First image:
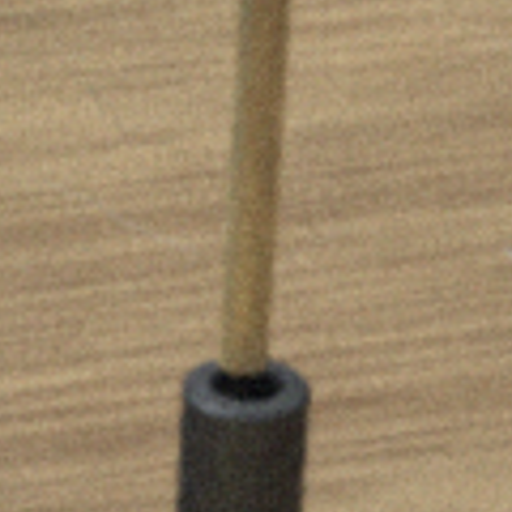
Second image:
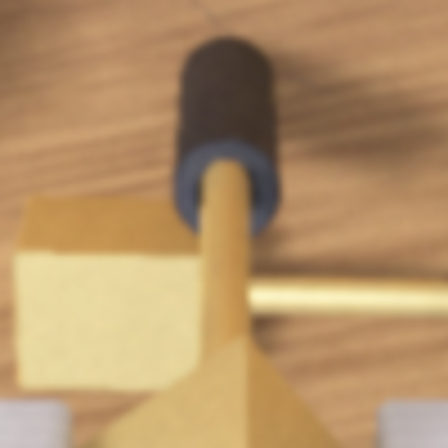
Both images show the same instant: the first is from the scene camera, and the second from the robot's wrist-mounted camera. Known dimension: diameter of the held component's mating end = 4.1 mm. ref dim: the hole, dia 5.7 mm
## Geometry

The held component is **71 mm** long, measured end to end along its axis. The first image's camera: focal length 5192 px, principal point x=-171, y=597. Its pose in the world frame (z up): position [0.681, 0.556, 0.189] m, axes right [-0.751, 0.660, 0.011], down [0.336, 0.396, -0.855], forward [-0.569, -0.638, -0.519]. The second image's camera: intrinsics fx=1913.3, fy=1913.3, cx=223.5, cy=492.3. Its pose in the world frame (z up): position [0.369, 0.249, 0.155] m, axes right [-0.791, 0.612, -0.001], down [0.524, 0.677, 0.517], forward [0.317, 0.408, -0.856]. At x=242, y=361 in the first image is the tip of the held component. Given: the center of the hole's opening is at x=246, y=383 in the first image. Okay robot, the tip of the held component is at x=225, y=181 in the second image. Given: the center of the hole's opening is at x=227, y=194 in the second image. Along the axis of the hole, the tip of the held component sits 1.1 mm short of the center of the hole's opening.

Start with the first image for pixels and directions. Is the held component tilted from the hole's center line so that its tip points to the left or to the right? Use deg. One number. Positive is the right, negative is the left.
0
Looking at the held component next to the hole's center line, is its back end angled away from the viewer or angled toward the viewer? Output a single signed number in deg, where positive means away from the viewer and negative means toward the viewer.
-1
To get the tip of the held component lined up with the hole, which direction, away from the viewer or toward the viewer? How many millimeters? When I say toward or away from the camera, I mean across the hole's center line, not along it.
Toward, 1.7 mm
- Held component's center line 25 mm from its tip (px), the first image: x=259, y=85
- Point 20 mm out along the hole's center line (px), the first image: x=259, y=161
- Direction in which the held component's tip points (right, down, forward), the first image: [-0.01, 0.84, 0.54]
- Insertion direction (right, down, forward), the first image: [-0.01, 0.85, 0.52]
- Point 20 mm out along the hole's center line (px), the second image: x=227, y=284
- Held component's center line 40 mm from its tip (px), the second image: x=224, y=392
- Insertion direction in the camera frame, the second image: [0.00, -0.52, 0.86]
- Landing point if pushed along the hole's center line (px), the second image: x=225, y=176
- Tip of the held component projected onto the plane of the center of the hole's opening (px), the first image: x=241, y=373
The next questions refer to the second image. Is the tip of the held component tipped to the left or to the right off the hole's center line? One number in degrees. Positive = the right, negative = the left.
0
